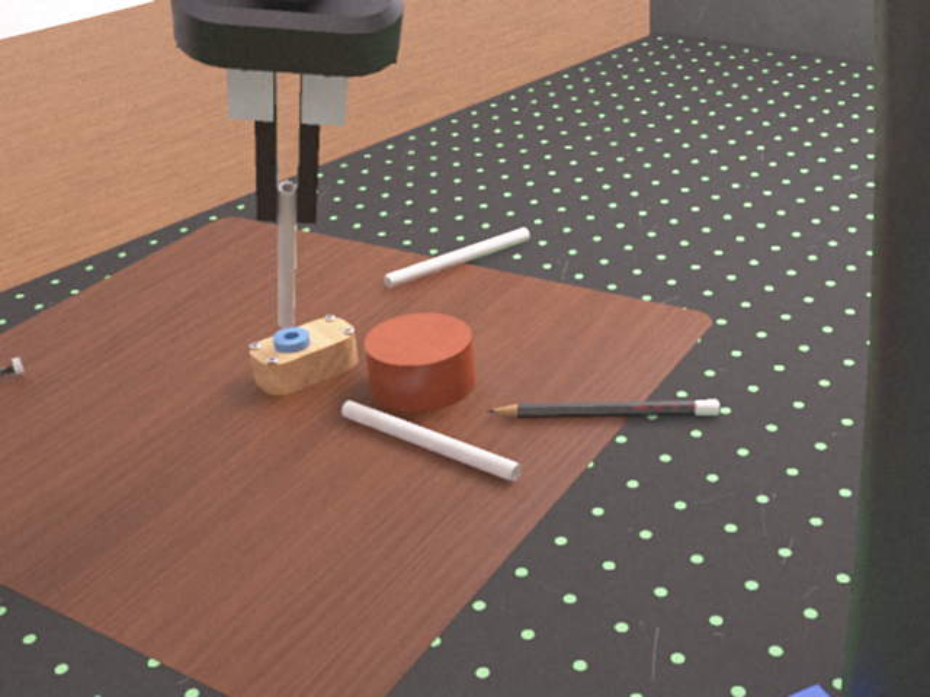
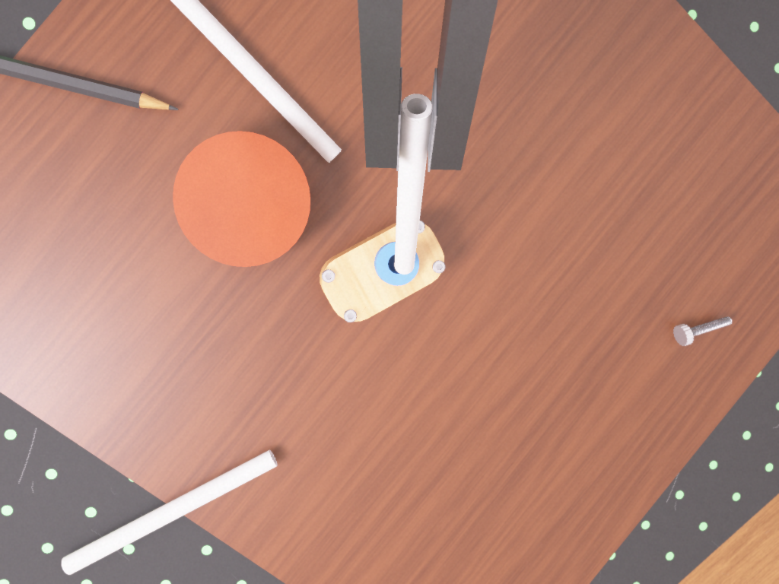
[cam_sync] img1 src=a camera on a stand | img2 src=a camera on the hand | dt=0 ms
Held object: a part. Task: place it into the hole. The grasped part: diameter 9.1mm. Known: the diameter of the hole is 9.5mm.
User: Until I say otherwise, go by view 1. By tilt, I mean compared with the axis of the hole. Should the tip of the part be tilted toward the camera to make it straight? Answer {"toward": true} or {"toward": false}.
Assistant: {"toward": true}

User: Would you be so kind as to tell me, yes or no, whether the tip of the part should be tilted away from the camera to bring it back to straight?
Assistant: No

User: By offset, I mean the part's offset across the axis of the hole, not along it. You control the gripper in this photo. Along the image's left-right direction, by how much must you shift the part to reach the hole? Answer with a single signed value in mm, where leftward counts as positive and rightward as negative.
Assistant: -1 mm

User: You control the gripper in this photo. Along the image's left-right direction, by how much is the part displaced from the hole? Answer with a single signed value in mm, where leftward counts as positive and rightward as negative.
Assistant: +1 mm

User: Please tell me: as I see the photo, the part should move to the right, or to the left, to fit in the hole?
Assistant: To the right

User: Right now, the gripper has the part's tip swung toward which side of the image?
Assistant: Left

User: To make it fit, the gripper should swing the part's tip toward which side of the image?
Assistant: Right

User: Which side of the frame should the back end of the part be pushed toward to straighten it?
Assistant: Left
